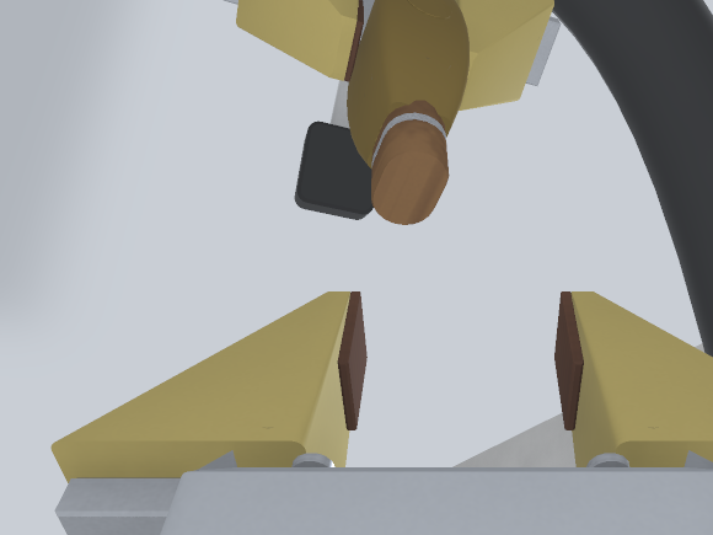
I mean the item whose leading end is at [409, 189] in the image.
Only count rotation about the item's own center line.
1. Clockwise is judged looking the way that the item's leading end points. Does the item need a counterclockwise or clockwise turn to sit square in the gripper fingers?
clockwise
